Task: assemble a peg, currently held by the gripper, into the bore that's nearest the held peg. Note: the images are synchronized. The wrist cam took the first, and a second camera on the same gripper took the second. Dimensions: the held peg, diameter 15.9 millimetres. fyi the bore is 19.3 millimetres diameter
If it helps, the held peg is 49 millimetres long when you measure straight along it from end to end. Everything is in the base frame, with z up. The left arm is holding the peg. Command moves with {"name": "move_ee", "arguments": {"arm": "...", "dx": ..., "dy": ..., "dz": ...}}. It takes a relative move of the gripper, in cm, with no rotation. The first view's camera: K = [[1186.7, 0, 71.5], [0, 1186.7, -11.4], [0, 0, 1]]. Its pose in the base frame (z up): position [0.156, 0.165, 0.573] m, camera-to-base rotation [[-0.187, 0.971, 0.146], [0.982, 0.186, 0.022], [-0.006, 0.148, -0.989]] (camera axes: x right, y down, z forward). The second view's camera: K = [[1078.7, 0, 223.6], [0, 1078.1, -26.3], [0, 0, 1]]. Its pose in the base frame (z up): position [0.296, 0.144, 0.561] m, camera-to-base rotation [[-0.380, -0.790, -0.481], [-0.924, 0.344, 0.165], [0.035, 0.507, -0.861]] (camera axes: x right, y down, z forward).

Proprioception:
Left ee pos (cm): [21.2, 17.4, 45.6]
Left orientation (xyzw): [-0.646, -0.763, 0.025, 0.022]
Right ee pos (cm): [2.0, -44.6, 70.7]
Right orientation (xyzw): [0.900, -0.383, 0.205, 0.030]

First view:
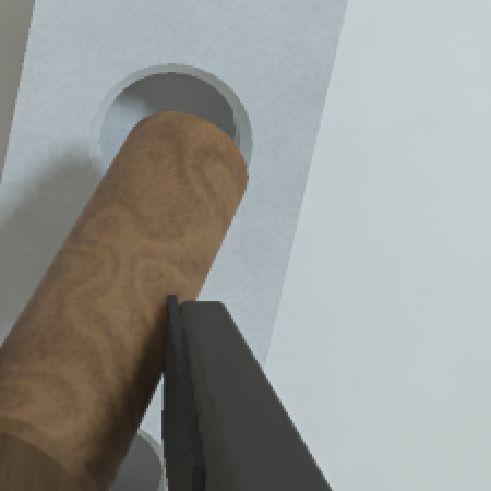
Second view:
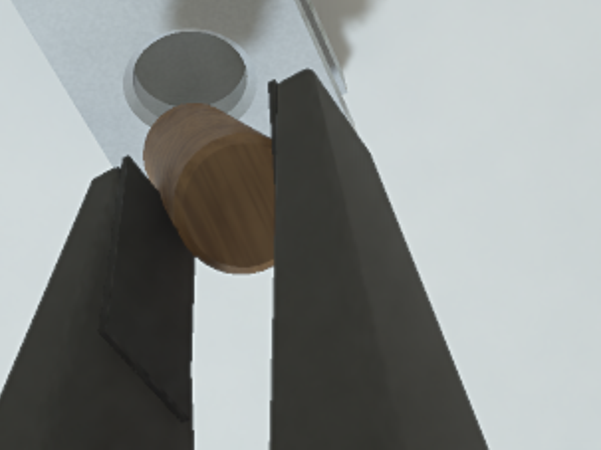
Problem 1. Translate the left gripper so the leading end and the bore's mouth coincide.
{"name": "move_ee", "arguments": {"arm": "left", "dx": 0.2, "dy": -0.1, "dz": -1.5}}
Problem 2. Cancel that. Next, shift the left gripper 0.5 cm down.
{"name": "move_ee", "arguments": {"arm": "left", "dx": 0.0, "dy": 0.0, "dz": -0.5}}
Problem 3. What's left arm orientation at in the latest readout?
[-0.646, -0.763, 0.025, 0.022]
